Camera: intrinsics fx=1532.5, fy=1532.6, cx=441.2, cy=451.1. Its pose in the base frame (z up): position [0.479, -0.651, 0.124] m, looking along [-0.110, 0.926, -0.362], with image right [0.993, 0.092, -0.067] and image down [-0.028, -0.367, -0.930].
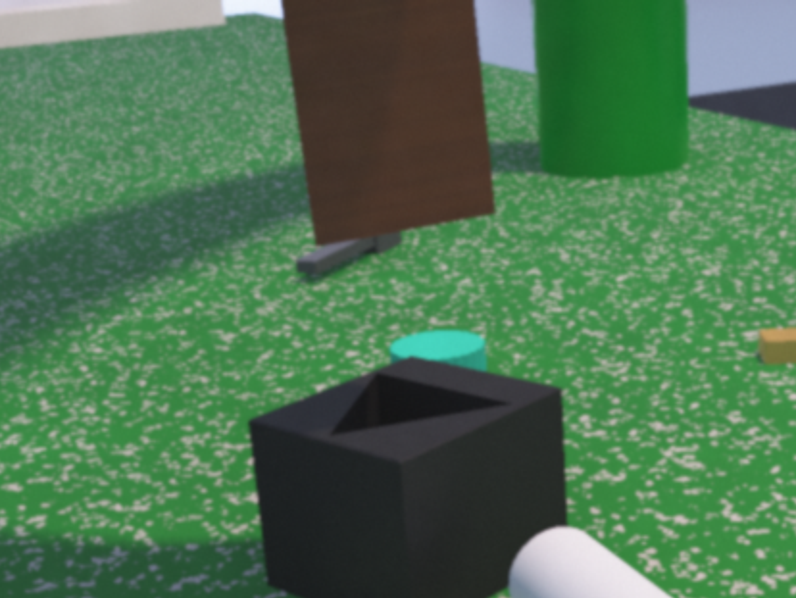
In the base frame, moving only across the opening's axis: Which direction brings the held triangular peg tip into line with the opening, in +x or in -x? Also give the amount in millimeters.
0.0 mm
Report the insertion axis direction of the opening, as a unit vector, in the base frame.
[0.00, 0.00, -1.00]
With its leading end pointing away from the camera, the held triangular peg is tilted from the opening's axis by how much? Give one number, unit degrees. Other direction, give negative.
+1
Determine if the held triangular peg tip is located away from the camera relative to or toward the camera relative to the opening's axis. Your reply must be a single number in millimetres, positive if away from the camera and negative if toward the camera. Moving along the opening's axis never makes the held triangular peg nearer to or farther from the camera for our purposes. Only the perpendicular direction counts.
0.0
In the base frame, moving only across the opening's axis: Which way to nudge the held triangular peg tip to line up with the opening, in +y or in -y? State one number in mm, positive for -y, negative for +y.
0.0
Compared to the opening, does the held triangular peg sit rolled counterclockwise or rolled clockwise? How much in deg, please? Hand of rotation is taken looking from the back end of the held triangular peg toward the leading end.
0 deg
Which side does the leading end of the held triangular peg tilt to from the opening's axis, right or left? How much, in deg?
Right, 3 deg
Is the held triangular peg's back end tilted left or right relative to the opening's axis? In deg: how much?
Left, 3 deg
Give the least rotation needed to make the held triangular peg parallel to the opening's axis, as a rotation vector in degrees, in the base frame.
[-1, 2, 0]
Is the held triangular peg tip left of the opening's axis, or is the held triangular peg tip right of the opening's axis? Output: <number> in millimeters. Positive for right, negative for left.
0.0
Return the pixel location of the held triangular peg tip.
(391, 219)
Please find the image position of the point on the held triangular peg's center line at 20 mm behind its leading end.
(378, 113)
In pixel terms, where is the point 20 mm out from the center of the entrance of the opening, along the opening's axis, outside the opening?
(398, 304)
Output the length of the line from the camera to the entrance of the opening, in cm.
30.2 cm
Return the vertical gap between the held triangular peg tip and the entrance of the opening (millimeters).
36.6 mm
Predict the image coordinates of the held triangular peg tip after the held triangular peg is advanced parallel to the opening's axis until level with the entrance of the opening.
(406, 403)
